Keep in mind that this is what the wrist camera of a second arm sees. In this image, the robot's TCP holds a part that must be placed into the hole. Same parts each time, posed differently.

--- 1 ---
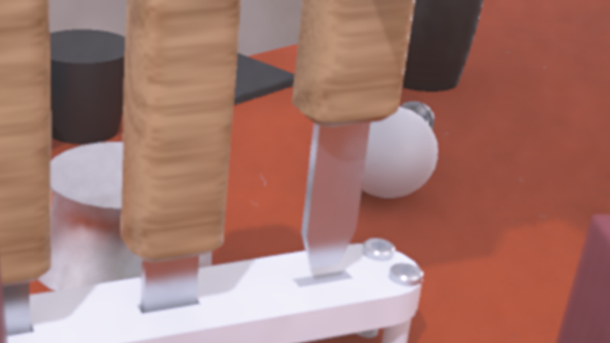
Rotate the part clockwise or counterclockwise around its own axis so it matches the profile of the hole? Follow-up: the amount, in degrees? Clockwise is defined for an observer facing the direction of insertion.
0°
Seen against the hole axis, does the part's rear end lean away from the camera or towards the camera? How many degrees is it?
0°
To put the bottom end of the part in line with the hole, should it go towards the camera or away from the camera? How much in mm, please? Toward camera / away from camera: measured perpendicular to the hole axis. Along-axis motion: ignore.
0.0 mm
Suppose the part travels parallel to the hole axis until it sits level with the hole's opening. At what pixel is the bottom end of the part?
[322, 278]

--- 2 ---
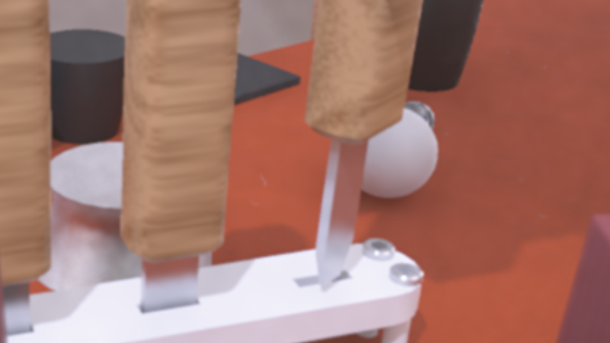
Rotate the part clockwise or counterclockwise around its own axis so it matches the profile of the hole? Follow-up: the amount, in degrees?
clockwise, 30°
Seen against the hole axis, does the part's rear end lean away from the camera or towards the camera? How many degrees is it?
away, 1°
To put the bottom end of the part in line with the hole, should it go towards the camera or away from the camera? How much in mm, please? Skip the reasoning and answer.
away, 3.9 mm
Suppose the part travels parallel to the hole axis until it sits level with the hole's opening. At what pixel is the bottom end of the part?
[328, 289]

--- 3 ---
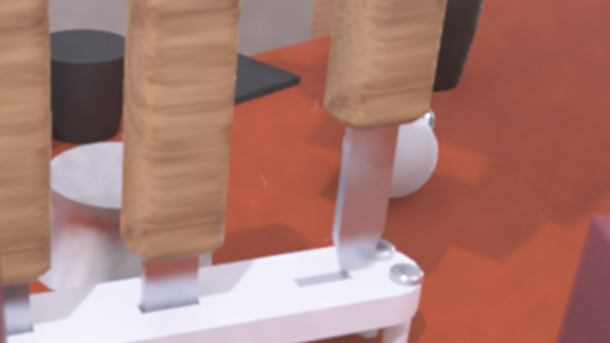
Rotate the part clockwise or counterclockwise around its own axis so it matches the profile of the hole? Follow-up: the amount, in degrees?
clockwise, 5°
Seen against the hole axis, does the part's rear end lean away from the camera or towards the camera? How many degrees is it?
0°
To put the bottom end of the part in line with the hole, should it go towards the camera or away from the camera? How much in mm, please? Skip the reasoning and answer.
towards, 4.3 mm
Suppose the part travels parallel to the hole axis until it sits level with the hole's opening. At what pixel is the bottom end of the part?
[352, 272]

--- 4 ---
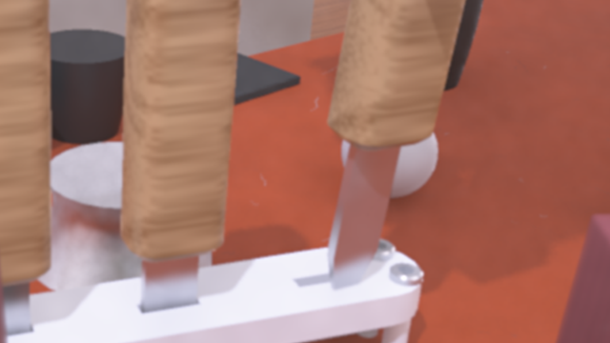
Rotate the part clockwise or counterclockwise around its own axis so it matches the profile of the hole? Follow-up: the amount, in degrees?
clockwise, 9°
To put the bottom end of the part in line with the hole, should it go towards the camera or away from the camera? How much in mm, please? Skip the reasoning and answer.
away, 2.1 mm
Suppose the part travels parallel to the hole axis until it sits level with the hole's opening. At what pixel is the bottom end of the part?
[344, 287]

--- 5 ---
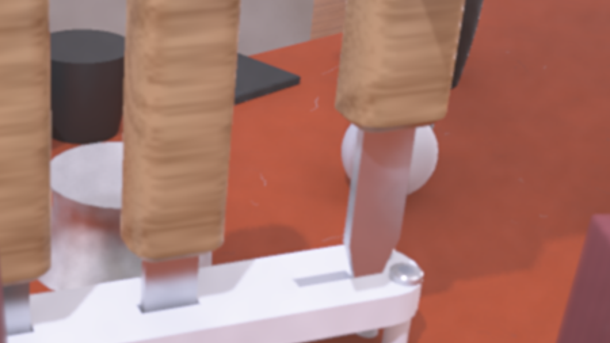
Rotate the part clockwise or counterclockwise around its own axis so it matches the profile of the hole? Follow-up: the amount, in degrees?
0°
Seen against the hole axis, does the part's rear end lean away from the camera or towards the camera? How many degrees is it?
0°
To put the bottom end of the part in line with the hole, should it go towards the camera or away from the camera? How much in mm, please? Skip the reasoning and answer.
away, 4.6 mm
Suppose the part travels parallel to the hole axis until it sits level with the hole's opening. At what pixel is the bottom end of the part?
[363, 296]

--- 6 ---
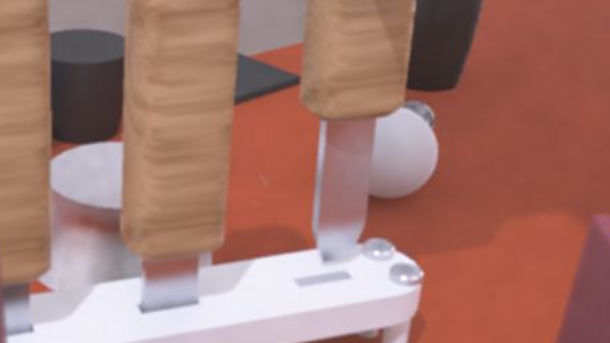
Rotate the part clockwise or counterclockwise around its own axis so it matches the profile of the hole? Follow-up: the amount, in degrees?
0°
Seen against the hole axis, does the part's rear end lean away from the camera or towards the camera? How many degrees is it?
0°
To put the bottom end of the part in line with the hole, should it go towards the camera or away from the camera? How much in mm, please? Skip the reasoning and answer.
towards, 6.2 mm
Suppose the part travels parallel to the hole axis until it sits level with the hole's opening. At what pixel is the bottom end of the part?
[334, 265]

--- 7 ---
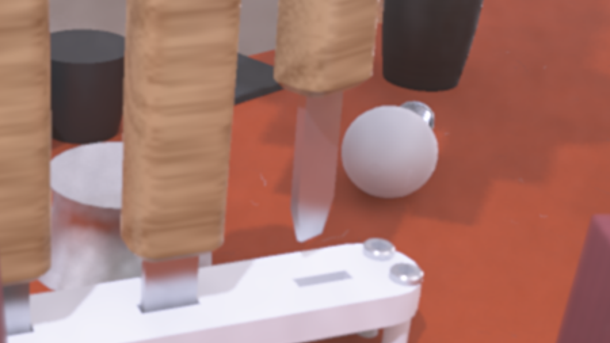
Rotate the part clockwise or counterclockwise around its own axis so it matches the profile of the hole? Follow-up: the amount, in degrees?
clockwise, 21°
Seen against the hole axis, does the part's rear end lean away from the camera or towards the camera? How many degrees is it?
away, 2°
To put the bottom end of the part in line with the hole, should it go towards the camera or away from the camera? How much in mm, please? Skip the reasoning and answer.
towards, 6.1 mm
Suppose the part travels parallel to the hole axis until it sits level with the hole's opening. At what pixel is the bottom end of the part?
[306, 261]

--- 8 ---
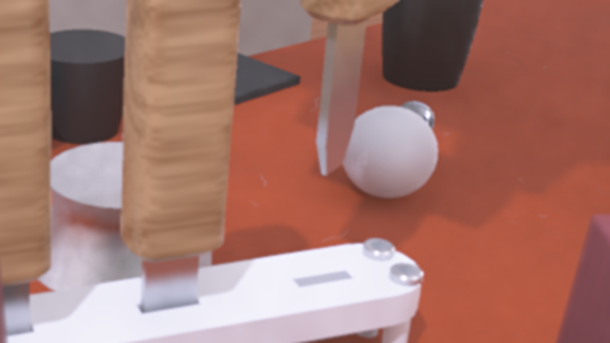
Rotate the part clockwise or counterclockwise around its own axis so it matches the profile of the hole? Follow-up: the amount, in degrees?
clockwise, 31°
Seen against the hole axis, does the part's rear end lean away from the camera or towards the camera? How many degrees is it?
towards, 3°
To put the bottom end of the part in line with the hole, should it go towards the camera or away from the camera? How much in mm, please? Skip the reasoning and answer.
towards, 5.6 mm
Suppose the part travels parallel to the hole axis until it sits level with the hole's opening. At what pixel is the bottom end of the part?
[320, 264]
